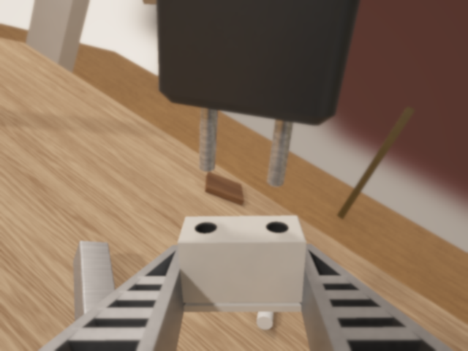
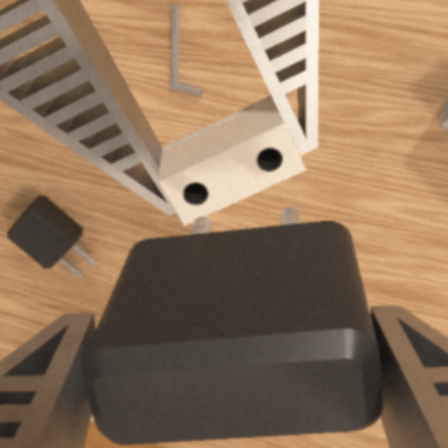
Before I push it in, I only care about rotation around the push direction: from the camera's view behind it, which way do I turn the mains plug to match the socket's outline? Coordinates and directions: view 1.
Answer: Counterclockwise

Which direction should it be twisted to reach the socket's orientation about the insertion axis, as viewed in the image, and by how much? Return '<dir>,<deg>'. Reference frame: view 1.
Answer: counterclockwise,17

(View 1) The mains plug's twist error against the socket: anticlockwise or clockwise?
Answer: The twist error is clockwise.

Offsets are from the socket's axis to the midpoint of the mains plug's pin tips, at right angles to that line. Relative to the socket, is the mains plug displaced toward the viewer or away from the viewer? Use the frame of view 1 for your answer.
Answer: Away from the viewer

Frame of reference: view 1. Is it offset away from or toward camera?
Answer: Away

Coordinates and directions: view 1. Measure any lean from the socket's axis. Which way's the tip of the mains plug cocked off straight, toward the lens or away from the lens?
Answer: Away

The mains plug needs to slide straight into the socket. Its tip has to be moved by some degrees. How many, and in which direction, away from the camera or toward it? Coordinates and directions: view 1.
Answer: 4 degrees, toward the camera.

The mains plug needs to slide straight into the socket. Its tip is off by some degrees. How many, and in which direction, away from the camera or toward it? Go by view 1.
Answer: 4 degrees, away from the camera.

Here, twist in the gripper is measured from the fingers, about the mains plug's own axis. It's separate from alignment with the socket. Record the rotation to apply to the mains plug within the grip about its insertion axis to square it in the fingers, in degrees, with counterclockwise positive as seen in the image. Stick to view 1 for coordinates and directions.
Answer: -7°

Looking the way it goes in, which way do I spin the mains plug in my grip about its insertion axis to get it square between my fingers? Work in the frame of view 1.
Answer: Clockwise

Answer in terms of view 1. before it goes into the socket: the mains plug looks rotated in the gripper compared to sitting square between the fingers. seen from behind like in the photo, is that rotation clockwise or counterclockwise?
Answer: counterclockwise

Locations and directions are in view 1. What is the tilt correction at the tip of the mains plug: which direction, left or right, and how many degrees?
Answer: Right, 5°

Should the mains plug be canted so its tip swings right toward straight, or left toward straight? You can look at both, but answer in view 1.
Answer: Right

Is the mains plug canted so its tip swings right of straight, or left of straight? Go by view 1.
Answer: Left
